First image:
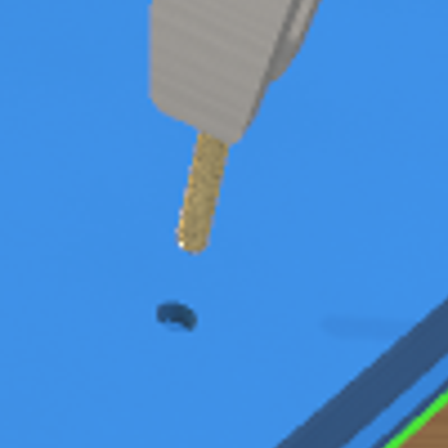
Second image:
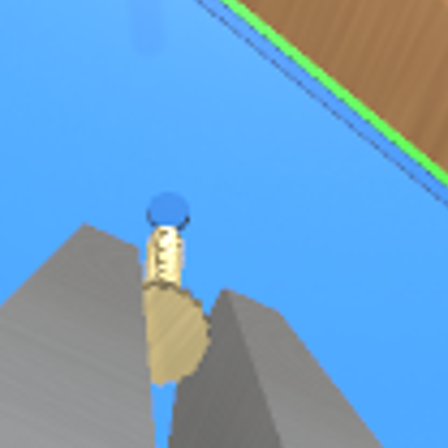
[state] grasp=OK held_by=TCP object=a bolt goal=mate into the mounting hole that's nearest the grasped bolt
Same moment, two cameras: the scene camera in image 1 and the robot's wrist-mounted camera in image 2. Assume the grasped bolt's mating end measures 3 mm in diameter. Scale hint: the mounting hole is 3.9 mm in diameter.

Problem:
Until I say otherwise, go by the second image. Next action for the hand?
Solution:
It's lined up and straight, so guide it straight in.
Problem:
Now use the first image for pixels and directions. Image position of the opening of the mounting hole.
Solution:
[176, 317]
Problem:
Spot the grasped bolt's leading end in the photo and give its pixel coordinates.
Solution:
[191, 243]
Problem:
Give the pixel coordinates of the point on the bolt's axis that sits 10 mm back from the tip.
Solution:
[207, 167]
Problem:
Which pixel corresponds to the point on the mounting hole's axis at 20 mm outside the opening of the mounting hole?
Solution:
[208, 170]
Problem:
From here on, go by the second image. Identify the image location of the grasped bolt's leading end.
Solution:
[165, 242]
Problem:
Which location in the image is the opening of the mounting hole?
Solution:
[168, 213]
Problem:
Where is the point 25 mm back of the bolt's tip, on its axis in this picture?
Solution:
[157, 328]
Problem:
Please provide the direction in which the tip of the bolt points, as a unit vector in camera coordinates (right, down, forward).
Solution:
[-0.02, -0.26, 0.96]
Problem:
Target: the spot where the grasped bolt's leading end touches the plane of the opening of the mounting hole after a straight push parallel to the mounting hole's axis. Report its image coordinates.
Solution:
[167, 214]
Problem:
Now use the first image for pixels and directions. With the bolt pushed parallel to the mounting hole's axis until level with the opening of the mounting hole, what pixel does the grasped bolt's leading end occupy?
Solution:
[175, 316]
